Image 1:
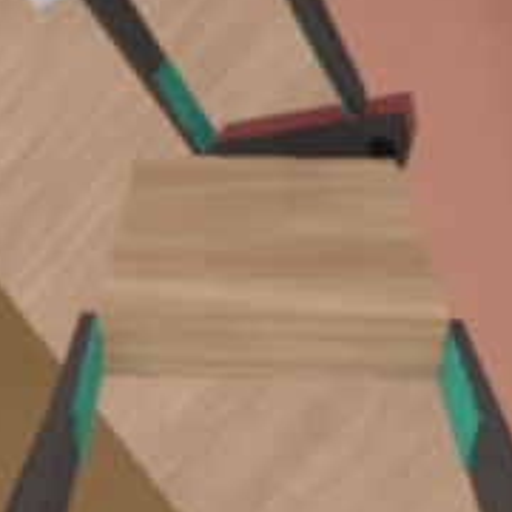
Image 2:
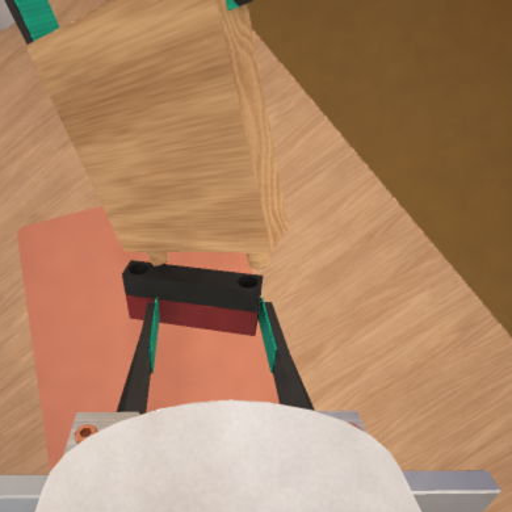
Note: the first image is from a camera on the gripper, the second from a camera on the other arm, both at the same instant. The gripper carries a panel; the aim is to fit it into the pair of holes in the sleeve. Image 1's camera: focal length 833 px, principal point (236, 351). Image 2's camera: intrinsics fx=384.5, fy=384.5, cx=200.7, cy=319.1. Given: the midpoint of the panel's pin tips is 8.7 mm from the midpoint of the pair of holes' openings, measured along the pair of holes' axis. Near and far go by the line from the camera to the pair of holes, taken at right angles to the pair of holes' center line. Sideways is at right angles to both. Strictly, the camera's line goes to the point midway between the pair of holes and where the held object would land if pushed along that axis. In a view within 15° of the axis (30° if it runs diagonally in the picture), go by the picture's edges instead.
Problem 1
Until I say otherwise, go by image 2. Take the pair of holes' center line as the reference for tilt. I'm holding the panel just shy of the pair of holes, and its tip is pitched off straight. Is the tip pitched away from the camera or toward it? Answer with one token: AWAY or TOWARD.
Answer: TOWARD

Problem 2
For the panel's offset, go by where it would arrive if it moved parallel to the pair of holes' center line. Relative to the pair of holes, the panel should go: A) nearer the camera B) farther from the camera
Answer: B

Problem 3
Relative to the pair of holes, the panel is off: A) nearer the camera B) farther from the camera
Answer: A

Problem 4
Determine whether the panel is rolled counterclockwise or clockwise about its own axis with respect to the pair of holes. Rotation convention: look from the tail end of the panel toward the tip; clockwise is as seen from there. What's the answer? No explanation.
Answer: clockwise

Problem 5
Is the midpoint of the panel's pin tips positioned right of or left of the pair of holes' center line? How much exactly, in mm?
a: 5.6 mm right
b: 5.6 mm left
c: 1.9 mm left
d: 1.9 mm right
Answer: a

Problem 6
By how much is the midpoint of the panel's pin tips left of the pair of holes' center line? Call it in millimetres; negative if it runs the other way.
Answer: -5.6

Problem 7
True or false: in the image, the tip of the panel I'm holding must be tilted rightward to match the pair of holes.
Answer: False

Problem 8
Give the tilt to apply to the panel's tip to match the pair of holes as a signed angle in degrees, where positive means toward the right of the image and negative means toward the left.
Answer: -17°
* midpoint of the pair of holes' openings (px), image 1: (298, 163)
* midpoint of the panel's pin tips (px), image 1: (263, 170)
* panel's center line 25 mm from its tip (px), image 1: (265, 214)
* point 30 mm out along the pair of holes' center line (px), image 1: (268, 220)
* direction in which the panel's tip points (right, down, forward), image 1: [0.01, -0.59, 0.81]
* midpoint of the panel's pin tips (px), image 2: (206, 263)
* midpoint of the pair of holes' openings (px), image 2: (191, 275)
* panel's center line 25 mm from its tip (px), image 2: (184, 200)
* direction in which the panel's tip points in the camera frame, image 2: [0.30, 0.76, 0.58]
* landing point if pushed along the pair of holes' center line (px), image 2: (206, 281)
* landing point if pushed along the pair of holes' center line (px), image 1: (272, 155)
